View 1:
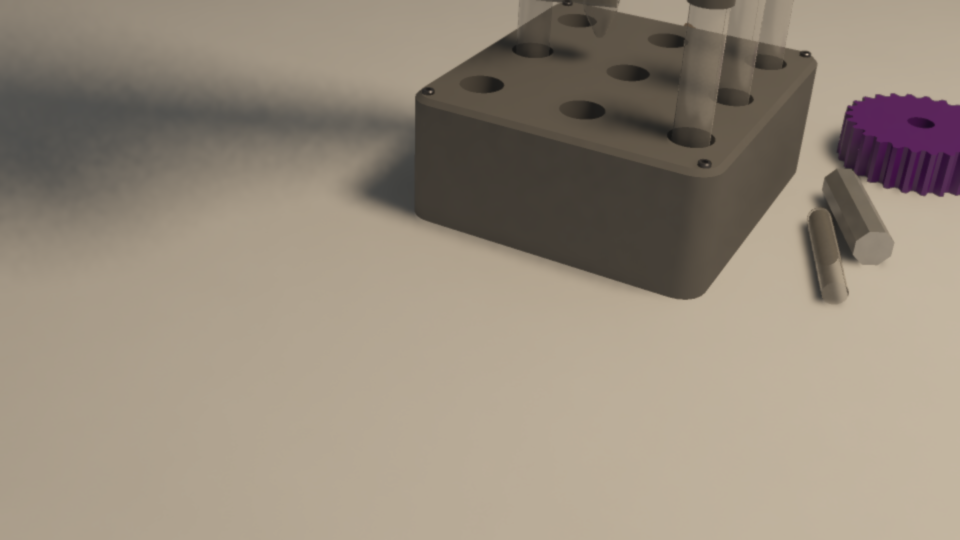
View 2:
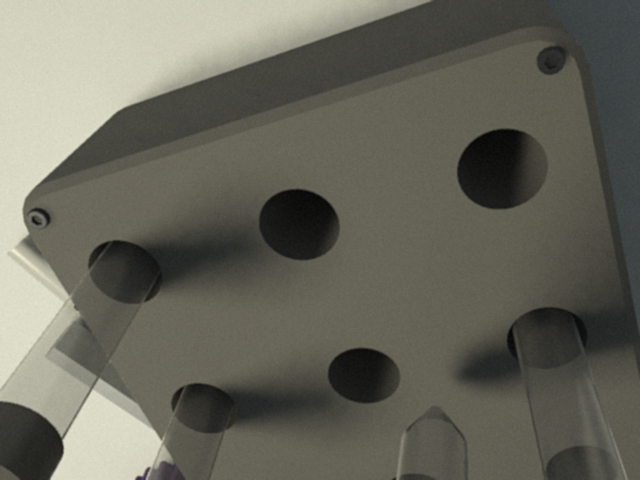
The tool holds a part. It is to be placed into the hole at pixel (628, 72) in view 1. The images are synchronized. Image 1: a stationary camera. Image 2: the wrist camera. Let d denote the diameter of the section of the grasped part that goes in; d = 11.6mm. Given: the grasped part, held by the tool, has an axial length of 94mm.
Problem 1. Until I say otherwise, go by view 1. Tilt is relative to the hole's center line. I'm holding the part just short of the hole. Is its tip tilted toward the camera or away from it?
Away from the camera.
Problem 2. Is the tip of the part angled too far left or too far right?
Too far right
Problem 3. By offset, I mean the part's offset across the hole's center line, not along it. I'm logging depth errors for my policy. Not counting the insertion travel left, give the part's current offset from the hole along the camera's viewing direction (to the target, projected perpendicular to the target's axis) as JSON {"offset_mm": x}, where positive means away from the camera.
{"offset_mm": 9.2}
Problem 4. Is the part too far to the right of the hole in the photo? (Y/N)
N
